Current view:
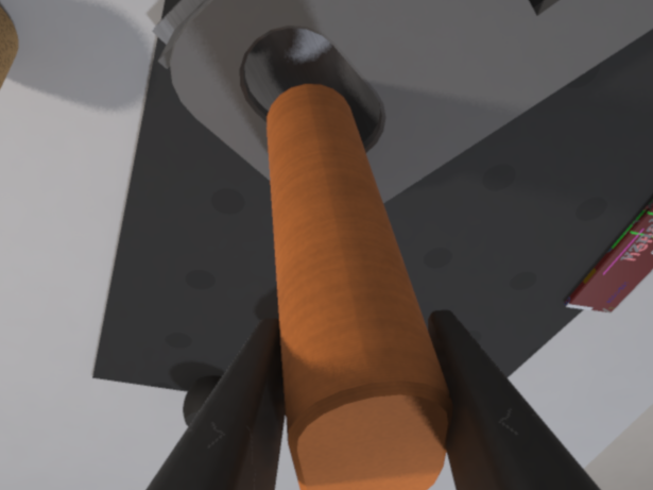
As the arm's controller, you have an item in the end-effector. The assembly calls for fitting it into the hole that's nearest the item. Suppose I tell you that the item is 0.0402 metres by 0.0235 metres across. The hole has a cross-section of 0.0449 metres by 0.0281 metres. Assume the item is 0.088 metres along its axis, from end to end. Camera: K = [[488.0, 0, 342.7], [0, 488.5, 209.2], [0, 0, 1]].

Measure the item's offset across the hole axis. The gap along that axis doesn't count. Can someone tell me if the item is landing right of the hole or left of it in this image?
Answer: It's landing left of it.
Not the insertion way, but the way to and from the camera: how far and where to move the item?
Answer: 10.5 mm closer to the camera
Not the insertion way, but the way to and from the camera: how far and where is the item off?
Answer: 10.5 mm too far from the camera
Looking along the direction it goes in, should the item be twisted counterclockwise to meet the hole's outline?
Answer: Yes.
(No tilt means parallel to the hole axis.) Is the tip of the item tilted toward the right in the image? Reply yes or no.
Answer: no
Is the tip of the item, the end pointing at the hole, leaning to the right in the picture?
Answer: No
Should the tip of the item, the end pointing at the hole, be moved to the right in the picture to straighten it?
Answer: Yes
